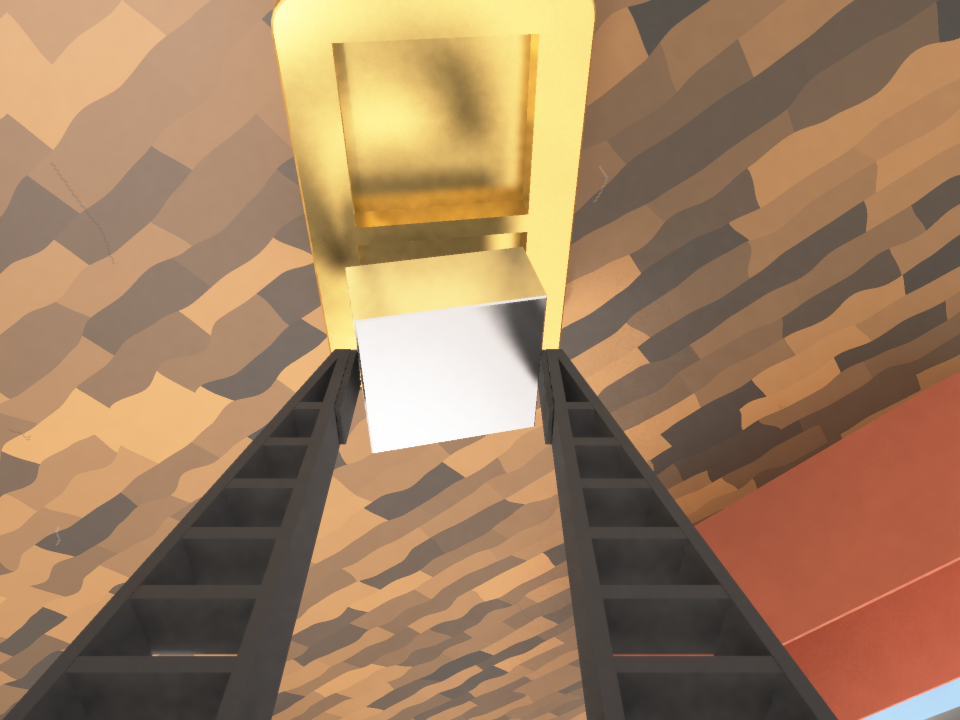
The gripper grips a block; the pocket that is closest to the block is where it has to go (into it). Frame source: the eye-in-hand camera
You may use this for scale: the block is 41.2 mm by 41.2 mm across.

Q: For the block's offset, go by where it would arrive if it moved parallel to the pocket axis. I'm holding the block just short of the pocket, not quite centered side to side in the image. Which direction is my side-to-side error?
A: Leftward.
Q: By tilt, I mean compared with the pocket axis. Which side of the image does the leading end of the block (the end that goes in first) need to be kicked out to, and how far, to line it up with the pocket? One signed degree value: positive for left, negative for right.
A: -4°
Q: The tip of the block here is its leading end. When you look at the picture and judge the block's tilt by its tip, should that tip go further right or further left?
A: The tip should go further right.
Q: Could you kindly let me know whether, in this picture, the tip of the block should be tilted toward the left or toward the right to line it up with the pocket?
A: The tip should be tilted toward the right.
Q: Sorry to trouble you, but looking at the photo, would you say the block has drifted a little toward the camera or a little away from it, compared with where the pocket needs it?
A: toward
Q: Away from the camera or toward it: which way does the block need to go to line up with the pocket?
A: away
